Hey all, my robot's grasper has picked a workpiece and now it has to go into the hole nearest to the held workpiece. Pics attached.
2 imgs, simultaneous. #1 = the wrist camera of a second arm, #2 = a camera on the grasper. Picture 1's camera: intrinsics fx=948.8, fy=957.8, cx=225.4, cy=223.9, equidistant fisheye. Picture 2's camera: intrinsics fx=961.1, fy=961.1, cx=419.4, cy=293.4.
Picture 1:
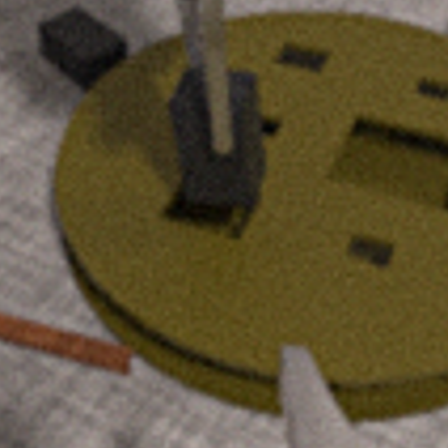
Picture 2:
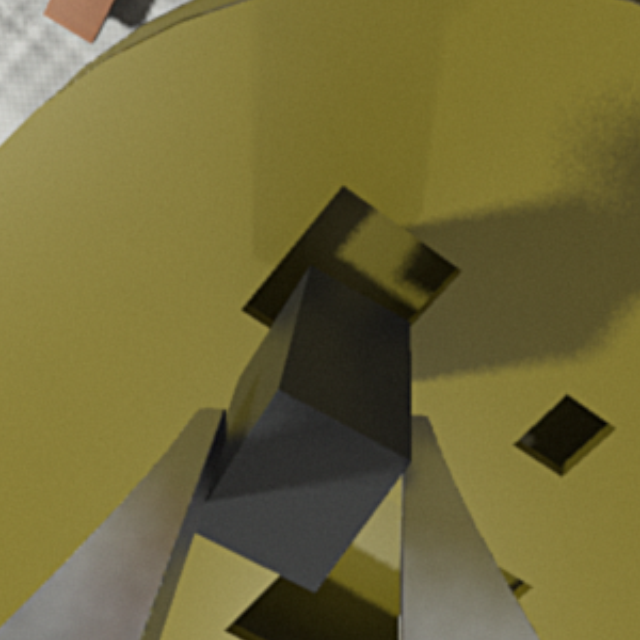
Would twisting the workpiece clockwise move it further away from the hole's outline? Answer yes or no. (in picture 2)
No
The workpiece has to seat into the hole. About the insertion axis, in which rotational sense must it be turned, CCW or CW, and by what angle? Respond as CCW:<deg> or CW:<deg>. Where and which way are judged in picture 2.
CW:6.0
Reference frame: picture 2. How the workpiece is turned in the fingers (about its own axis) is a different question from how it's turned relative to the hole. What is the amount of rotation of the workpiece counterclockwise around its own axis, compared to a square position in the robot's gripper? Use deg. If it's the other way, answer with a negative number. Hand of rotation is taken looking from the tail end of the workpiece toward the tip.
-30.0
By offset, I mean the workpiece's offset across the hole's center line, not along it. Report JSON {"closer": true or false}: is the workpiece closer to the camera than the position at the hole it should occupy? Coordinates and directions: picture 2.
{"closer": false}
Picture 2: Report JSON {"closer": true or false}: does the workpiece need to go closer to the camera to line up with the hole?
{"closer": true}
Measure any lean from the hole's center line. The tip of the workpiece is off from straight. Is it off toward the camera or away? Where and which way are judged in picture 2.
away
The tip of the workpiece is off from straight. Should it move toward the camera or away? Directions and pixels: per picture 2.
toward
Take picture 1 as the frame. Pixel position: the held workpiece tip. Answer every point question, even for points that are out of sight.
(227,184)
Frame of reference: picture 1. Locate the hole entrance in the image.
(211,205)
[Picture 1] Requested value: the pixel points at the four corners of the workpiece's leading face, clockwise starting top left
(202,163), (267,170), (253,207), (186,199)
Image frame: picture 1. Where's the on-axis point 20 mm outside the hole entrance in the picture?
(210,154)
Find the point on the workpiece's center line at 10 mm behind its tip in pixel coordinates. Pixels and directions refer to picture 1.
(223,159)
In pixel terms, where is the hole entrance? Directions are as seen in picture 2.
(350,290)
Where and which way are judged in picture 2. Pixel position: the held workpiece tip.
(324,350)
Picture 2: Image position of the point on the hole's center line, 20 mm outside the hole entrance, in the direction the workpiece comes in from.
(340,363)
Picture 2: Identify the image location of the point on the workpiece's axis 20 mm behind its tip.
(311,420)
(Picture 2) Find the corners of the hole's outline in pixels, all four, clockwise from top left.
(343,184), (462,271), (356,385), (240,310)
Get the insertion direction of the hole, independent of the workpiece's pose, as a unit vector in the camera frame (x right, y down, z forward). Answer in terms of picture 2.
[0.00, -0.49, 0.87]
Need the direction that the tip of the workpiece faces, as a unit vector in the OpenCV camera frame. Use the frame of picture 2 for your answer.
[-0.01, -0.38, 0.92]
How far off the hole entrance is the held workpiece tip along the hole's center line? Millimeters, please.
10.0 mm
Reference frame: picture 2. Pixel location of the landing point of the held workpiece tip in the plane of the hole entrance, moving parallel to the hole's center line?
(330,314)
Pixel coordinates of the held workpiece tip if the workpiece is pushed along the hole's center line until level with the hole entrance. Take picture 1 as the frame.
(227,209)
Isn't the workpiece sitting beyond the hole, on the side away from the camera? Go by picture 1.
No
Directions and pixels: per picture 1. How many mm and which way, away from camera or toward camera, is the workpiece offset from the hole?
2.0 mm toward the camera.
